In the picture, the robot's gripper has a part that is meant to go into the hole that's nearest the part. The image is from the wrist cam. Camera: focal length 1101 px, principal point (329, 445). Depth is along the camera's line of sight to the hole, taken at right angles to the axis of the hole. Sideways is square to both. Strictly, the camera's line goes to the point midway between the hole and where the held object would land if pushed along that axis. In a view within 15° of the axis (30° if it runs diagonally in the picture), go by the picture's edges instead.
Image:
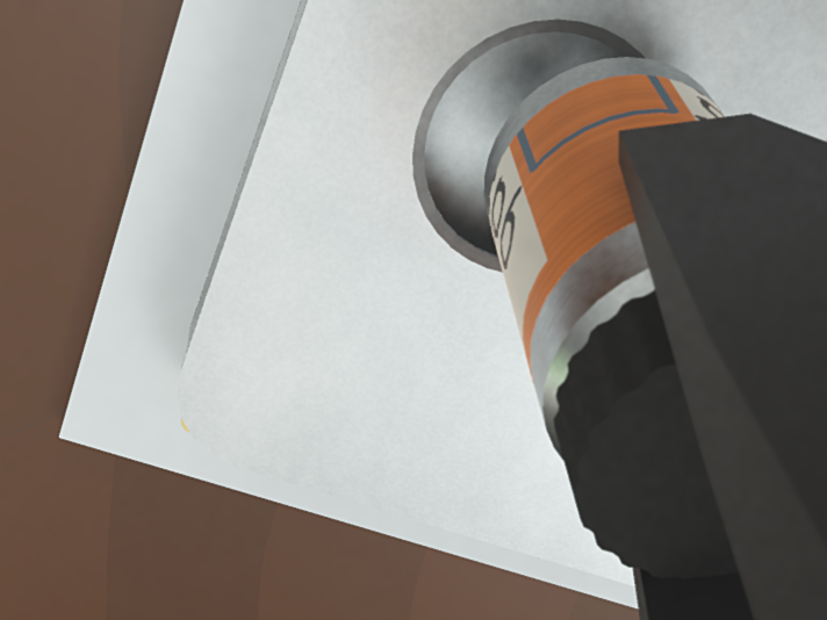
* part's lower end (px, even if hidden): (601, 170)
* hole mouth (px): (541, 155)
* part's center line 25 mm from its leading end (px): (641, 256)
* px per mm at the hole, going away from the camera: 5.9
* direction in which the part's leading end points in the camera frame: [-0.02, -0.65, 0.76]
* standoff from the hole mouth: 11 mm
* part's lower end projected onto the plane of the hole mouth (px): (586, 146)
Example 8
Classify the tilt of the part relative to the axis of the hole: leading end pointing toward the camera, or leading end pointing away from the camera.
toward
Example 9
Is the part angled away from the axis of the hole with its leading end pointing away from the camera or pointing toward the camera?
toward
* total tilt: 8 degrees
